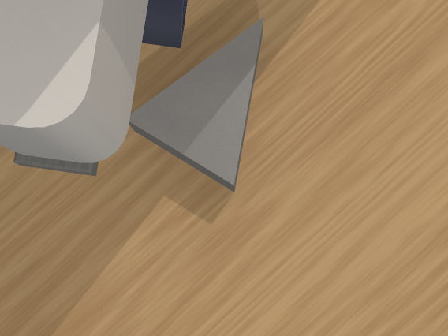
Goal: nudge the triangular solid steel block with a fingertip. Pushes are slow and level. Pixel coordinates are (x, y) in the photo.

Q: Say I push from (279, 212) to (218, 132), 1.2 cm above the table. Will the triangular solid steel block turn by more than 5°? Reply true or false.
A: true
